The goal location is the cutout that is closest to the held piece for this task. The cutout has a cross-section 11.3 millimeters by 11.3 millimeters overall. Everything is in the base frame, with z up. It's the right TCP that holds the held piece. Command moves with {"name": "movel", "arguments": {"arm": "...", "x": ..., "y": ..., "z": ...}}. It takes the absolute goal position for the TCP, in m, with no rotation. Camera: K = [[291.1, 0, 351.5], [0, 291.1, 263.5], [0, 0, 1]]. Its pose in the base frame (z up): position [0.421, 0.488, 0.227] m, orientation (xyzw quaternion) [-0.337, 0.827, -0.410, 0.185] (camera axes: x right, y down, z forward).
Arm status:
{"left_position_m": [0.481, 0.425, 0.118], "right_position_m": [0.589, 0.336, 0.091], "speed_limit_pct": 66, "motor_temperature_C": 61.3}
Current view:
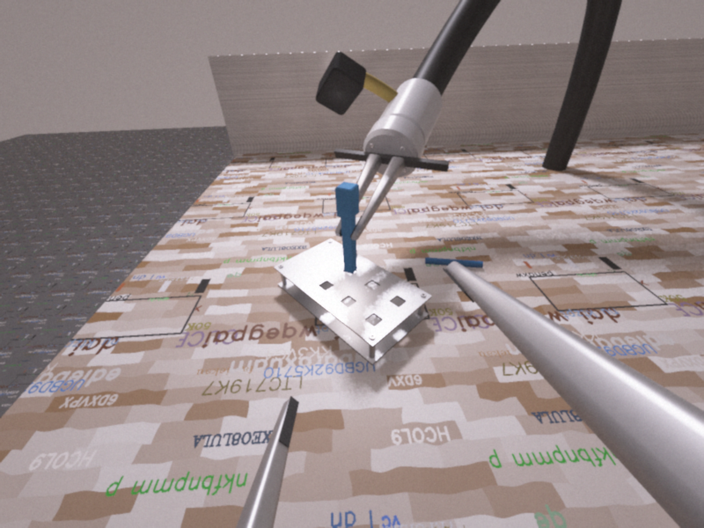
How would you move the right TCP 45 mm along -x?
{"name": "movel", "arguments": {"arm": "right", "x": 0.544, "y": 0.336, "z": 0.091}}

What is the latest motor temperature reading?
61.3 C
